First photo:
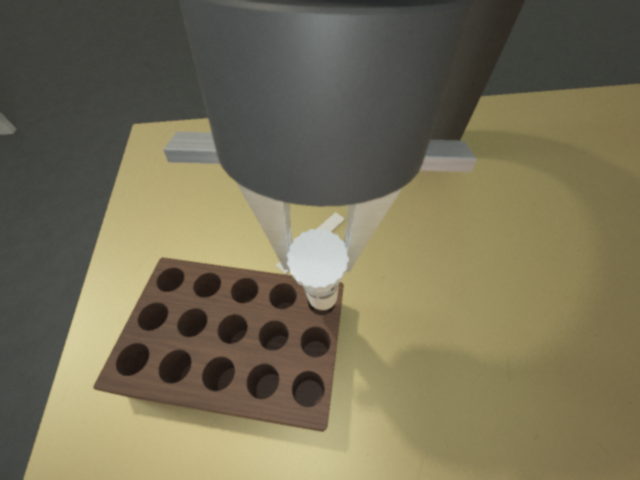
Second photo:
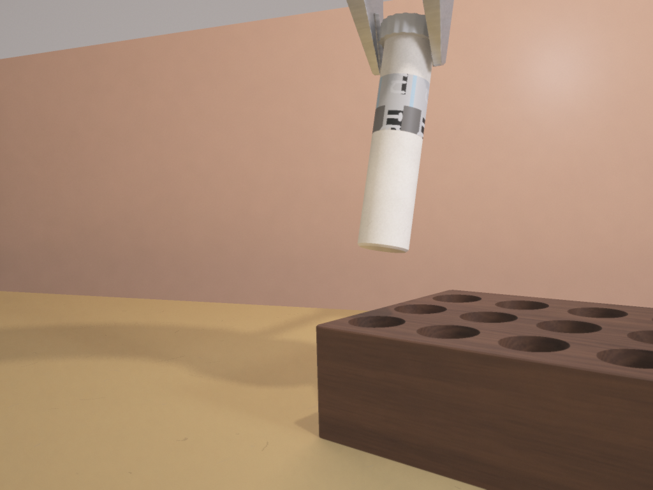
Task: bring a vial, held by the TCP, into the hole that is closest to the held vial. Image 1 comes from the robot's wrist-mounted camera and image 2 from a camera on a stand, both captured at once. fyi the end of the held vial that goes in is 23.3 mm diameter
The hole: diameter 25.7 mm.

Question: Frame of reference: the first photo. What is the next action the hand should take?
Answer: Tilt the vial's upper end 14° farther from the camera, pivoting on its tip. Move the vial 7.5 mm farther from the camera. Then guide it straight in.
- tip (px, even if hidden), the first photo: (322, 295)
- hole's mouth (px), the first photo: (321, 301)
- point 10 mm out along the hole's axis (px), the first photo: (321, 297)
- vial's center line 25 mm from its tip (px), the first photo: (321, 289)
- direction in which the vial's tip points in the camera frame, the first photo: [0.03, 0.34, 0.94]
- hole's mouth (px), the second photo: (376, 321)
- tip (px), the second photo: (382, 249)
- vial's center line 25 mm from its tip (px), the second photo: (389, 195)
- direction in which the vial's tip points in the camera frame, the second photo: [-0.14, 0.99, -0.10]
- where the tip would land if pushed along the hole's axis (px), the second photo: (383, 318)
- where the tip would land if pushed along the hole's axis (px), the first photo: (322, 309)
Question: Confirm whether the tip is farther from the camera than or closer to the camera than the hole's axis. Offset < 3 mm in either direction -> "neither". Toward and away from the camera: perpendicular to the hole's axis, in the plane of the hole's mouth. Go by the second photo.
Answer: farther
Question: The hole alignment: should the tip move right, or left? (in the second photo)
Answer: left
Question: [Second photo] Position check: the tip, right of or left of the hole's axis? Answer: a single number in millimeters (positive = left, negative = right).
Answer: -3.3
